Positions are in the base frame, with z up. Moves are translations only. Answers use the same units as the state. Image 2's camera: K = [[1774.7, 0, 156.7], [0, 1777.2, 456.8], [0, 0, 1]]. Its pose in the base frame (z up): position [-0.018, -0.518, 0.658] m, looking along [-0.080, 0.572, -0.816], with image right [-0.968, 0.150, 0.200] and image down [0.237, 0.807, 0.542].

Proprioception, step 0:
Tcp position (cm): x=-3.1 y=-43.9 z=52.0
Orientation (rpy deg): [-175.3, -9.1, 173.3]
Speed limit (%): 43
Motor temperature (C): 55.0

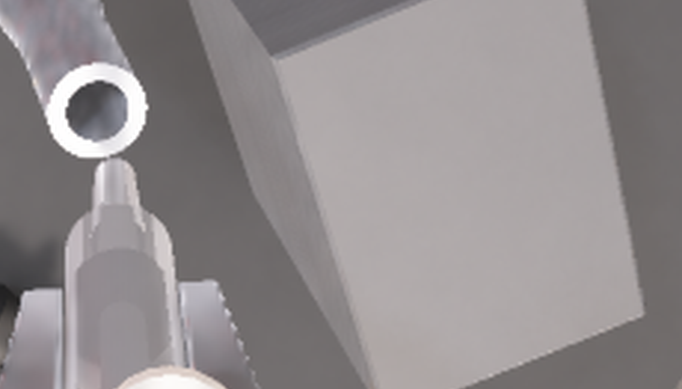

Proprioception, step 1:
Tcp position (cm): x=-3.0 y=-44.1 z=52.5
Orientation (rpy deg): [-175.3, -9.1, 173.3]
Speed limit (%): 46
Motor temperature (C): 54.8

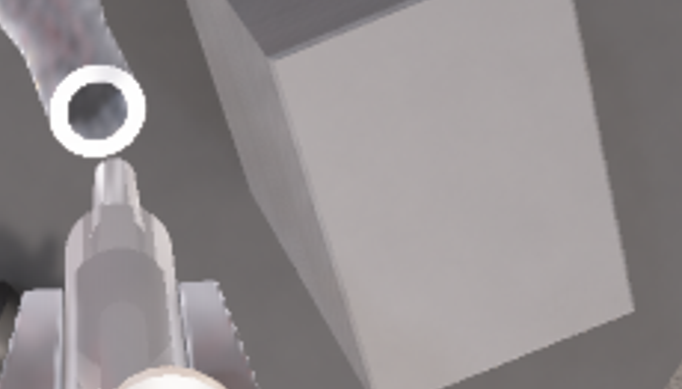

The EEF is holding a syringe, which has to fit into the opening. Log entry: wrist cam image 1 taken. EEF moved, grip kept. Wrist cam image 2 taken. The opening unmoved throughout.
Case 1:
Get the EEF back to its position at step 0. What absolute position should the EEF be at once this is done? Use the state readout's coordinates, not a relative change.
x=-3.1 y=-43.9 z=52.0
